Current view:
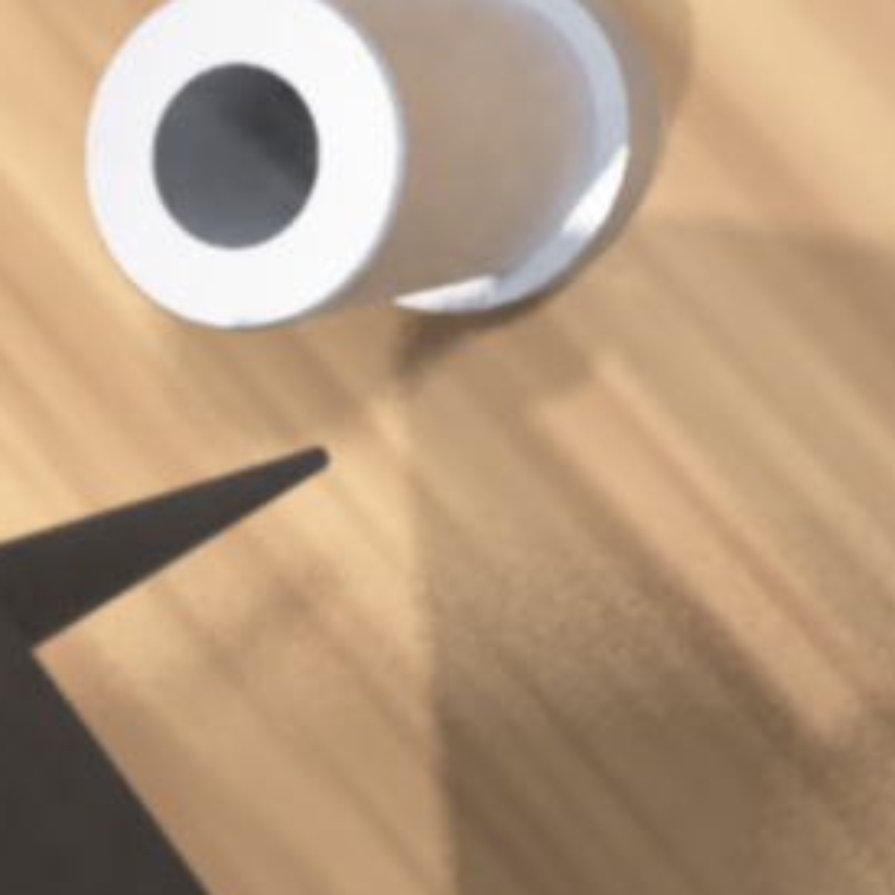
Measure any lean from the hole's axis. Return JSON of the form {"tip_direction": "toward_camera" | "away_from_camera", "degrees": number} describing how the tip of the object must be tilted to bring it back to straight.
{"tip_direction": "away_from_camera", "degrees": 13.8}
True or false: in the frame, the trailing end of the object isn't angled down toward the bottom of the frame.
False
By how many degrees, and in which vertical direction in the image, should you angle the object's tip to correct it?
5.2° down
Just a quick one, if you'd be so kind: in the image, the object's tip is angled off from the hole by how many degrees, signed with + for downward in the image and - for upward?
-5.2°
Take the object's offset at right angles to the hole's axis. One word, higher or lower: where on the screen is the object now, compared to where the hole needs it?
lower
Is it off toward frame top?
No
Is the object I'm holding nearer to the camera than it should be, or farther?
It's nearer than it should be.
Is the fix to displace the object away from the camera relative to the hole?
Yes
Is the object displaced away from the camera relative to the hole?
No
